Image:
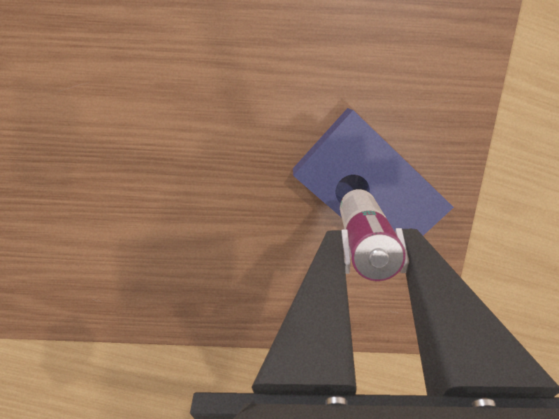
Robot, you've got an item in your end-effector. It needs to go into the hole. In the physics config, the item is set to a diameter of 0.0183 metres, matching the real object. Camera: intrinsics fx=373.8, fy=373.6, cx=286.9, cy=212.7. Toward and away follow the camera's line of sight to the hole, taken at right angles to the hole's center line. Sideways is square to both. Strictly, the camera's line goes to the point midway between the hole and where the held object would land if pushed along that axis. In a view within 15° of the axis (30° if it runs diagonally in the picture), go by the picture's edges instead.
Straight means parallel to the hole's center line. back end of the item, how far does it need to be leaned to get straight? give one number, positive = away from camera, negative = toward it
+4°

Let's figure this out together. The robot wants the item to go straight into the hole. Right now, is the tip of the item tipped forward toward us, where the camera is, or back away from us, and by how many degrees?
Back away from us, 4 degrees.

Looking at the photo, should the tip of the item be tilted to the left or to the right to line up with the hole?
To the left.

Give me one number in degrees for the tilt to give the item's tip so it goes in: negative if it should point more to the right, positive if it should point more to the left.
+2°

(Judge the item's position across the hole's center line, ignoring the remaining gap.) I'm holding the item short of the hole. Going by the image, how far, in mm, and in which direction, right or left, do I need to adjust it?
2 mm, right

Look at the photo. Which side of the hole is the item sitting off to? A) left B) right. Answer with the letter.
A

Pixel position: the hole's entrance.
[352, 191]

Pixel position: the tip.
[357, 206]

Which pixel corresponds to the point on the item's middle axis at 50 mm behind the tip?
[372, 241]

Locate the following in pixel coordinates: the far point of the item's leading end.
[366, 221]

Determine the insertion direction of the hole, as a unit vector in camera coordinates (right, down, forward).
[0.00, -0.32, 0.95]

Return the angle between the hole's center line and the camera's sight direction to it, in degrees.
18 degrees

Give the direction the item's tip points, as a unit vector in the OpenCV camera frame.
[0.07, -0.28, 0.96]

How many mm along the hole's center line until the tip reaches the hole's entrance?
29 mm

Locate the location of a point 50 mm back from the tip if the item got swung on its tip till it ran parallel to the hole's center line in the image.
[381, 247]

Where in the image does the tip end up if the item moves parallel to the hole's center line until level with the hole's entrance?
[348, 191]

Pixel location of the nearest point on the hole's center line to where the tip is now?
[362, 206]
